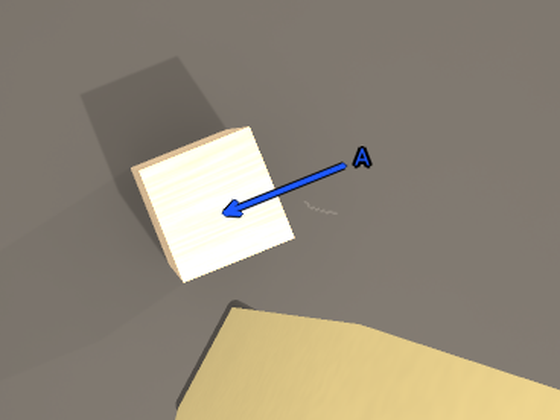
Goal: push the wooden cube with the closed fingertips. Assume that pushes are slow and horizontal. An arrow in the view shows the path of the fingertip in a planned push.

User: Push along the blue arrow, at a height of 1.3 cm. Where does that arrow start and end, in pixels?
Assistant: From (343, 165) to (226, 212)

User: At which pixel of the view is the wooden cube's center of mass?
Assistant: (206, 200)

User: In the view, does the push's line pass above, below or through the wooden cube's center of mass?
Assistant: Below it

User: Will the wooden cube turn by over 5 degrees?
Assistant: Yes
